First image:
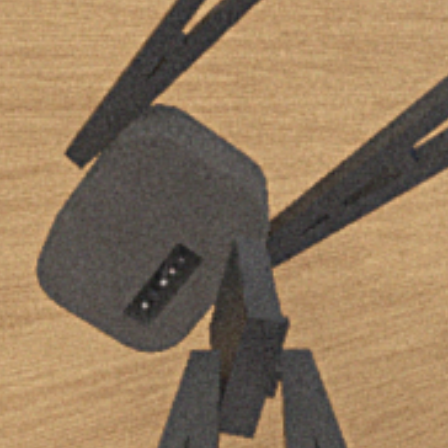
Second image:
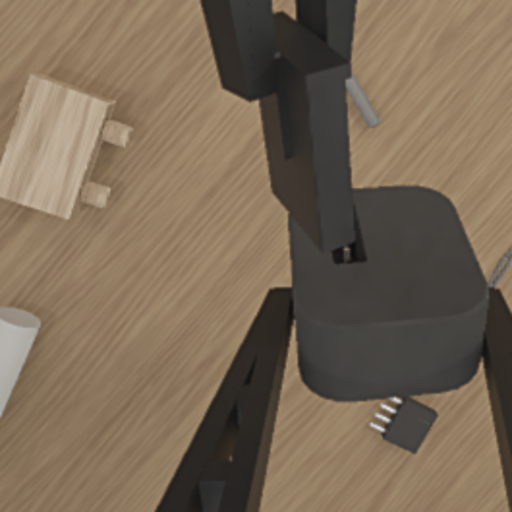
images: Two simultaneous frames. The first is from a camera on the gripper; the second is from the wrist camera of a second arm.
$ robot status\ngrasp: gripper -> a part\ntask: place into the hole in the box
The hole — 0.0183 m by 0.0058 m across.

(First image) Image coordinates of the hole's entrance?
x=162, y=286
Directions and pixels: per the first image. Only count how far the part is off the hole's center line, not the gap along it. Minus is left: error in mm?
13 mm
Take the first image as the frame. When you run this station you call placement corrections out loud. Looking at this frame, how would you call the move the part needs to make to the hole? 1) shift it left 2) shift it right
1
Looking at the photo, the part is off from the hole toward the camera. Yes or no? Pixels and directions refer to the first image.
Yes
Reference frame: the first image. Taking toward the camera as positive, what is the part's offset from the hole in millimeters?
9 mm
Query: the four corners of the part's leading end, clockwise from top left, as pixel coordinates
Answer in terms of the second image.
x=270, y=192, x=302, y=181, x=357, y=242, x=322, y=255
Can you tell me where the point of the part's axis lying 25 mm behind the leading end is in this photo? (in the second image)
x=295, y=61
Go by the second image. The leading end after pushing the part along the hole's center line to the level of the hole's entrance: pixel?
x=314, y=285
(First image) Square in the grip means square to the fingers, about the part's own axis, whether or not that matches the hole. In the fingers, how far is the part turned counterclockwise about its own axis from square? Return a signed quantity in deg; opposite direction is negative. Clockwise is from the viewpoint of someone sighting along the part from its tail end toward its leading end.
-15
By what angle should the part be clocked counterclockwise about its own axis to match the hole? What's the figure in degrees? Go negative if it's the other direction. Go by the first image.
-22
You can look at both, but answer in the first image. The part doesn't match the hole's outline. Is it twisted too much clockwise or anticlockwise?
anticlockwise
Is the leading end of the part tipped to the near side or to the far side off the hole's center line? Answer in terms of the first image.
Far side
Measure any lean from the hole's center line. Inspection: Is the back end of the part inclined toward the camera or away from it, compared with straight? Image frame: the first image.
The back end is inclined 2° toward the camera.
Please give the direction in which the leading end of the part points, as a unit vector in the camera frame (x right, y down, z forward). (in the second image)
[0.02, 0.79, 0.61]
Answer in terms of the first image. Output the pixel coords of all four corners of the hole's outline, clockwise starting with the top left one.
x=178, y=242, x=204, y=259, x=147, y=329, x=121, y=313
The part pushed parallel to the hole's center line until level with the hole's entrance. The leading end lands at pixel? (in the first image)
x=237, y=249
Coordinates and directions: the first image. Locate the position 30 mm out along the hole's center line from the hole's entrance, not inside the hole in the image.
x=147, y=381
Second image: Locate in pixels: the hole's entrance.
x=345, y=232
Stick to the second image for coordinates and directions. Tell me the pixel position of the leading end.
x=311, y=216
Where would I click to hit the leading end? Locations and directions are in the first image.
x=236, y=285
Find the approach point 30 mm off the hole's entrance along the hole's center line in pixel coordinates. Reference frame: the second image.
x=342, y=72
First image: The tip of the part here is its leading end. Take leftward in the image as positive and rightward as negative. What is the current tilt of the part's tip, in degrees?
4°
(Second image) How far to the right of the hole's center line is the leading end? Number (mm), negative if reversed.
-5
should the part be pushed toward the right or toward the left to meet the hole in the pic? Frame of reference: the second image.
toward the right
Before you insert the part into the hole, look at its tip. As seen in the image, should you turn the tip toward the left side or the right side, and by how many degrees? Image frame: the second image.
The left side, 3 degrees
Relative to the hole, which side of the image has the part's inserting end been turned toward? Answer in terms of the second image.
Right
